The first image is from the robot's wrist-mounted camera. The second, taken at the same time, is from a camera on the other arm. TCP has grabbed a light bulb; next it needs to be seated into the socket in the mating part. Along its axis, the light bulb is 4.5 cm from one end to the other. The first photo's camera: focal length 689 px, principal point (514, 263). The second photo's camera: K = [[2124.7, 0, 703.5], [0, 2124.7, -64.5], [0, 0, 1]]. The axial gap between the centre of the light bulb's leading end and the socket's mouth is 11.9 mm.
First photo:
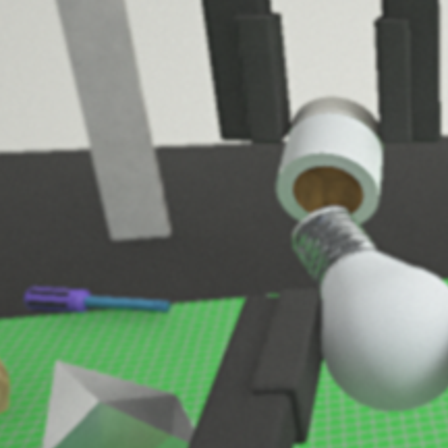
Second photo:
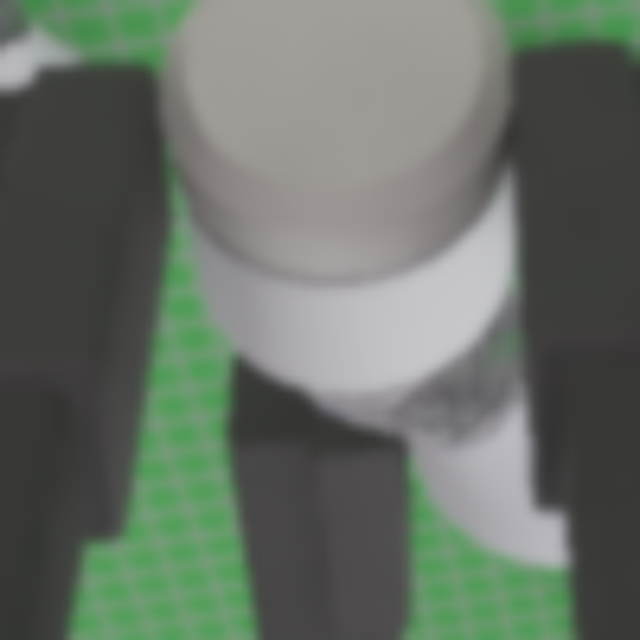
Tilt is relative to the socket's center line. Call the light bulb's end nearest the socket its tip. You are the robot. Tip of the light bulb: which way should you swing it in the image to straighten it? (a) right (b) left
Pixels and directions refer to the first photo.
a
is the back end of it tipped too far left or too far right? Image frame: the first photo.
right
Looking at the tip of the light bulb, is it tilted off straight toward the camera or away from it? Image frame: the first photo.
Toward
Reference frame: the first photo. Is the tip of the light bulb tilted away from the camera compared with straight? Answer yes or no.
no
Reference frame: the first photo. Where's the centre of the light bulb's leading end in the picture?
(321, 229)
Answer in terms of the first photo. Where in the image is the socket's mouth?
(328, 193)
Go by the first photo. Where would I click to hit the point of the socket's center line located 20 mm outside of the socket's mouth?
(318, 256)
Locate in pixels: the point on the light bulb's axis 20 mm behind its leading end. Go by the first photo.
(368, 297)
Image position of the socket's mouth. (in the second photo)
(357, 249)
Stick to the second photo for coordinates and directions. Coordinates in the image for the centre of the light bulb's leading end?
(362, 325)
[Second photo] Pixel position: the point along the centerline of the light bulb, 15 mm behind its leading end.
(468, 364)
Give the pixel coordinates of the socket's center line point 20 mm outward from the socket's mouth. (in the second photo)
(372, 372)
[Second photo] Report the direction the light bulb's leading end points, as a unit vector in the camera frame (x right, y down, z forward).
[-0.44, -0.36, -0.82]
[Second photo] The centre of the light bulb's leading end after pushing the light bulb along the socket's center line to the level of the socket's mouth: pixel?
(353, 249)
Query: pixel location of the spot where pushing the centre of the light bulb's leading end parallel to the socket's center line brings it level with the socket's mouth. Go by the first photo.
(327, 193)
